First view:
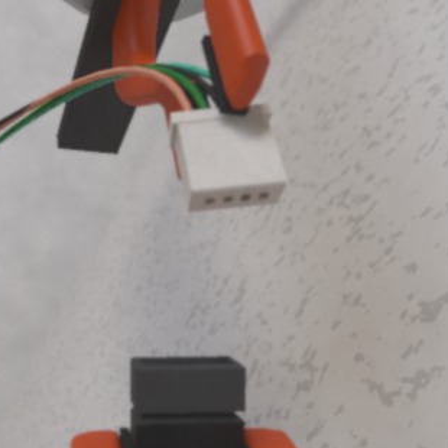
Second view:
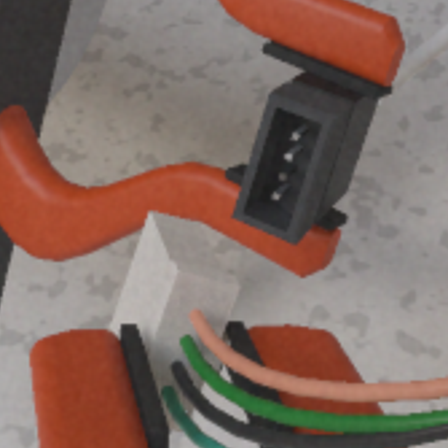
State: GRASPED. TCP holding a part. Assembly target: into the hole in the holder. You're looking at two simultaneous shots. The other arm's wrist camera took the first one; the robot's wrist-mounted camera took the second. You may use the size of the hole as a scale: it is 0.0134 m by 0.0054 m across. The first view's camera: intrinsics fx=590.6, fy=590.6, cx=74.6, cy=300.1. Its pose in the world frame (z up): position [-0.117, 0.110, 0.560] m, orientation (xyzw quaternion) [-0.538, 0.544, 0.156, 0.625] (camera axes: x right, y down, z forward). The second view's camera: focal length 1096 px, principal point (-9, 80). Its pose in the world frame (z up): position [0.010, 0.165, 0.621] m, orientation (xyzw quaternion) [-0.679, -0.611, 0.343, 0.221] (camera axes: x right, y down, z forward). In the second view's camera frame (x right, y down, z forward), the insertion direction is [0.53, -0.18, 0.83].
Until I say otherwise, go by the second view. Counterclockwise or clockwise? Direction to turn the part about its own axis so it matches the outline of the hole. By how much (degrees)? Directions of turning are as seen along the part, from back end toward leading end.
Counterclockwise, 3 degrees
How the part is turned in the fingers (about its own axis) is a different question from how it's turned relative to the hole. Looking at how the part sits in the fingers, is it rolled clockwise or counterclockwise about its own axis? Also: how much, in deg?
Clockwise, 16 degrees
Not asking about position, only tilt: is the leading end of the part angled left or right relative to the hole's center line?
Left
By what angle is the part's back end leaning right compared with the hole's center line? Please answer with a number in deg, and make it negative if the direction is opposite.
+33
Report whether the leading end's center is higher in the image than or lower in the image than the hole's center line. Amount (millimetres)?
Lower, 5 mm
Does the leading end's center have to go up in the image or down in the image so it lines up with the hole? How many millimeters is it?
Up, 5 mm
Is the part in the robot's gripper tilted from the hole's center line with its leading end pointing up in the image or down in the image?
Up
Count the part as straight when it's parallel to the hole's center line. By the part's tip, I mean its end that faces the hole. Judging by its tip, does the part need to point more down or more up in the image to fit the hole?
down
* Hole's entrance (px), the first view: (185, 360)
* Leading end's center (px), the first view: (236, 198)
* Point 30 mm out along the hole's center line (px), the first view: (187, 156)
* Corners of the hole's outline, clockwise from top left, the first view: (138, 358), (225, 356), (235, 363), (143, 365)
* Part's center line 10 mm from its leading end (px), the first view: (222, 144)
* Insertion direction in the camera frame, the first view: [0.01, 1.00, 0.10]
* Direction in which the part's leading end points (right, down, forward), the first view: [0.08, 0.88, -0.47]
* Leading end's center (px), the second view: (153, 275)
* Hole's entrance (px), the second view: (281, 170)
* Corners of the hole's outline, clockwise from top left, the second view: (275, 106), (322, 124), (287, 232), (242, 213)
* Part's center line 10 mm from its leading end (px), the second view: (172, 327)
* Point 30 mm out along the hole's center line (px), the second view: (177, 254)
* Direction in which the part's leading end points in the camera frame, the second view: [-0.03, -0.29, 0.96]
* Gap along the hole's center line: 24 mm
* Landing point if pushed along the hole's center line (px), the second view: (236, 207)
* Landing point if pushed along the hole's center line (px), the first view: (234, 365)
